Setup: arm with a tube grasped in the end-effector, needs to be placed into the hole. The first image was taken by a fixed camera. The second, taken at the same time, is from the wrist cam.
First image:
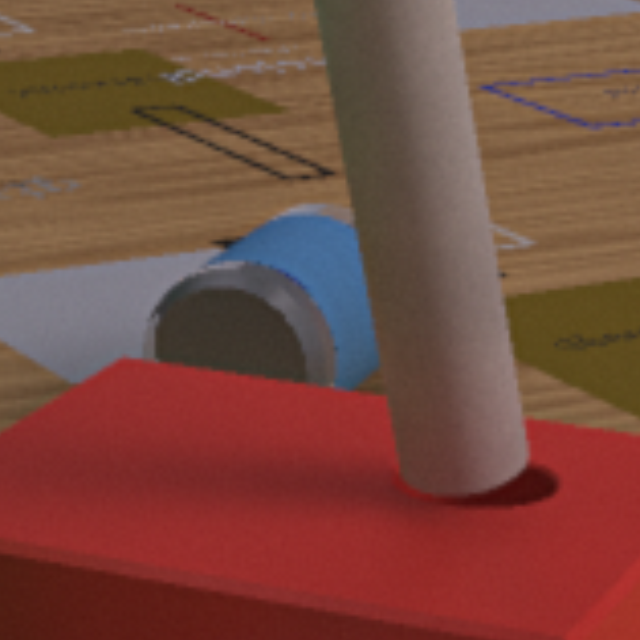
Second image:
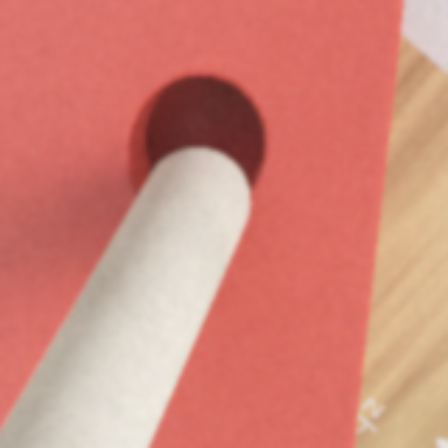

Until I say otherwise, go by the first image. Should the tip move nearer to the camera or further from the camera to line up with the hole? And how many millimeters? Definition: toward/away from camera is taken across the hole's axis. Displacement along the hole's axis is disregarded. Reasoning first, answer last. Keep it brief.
Tip at (464, 461), hole at (475, 479)
Gap along the axis ≈ 4.0 mm
Pushed straight in, it lands at (462, 497)
Its miss has a component of 18.6 px nearer to the camera
Scale that way ≈ 3.06 px/mm
Offset = 18.6 / 3.06 = 6.1 mm
Final answer: 6.1 mm further
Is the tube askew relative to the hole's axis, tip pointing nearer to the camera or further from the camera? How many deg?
12° further
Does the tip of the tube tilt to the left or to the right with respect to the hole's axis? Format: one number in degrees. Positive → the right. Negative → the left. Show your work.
Tip at (464, 461)
30 mm back along its center line: (420, 210)
If it were straight, that would be at (474, 187)
The difference has a component of 52.9 px to the left
At about 9.68 px/mm, that's 52.9 / 9.68 = 5.5 mm
Its back end leans asin(5.5 / 30) = 11° that way, so its tip points to the right
Final answer: 11
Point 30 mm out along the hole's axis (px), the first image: (485, 210)
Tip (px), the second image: (196, 202)
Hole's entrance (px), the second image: (194, 149)
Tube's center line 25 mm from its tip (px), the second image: (156, 280)
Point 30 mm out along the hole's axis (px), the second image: (177, 170)
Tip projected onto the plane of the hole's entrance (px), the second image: (198, 199)
